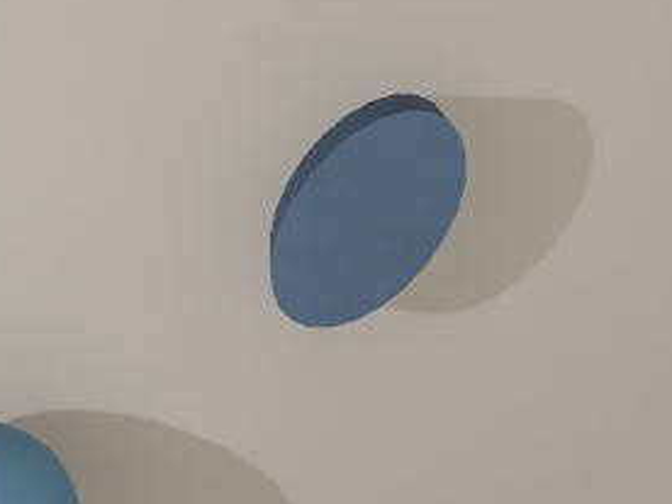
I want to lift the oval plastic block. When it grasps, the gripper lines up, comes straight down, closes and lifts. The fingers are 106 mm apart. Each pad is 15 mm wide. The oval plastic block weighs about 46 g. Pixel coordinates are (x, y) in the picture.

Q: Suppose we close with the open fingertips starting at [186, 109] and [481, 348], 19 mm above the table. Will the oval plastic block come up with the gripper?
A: Yes
